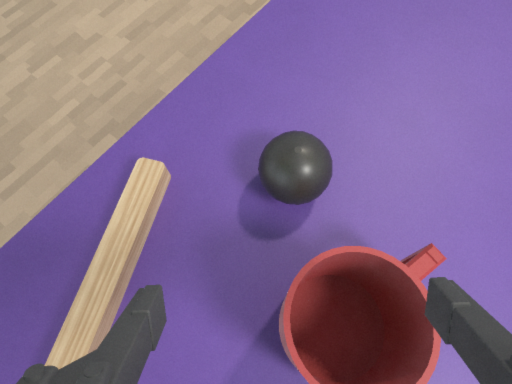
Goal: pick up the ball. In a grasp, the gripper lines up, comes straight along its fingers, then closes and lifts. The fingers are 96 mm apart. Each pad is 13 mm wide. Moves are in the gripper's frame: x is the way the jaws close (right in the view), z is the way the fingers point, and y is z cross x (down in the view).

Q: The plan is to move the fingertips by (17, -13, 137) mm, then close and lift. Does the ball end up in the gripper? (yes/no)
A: no
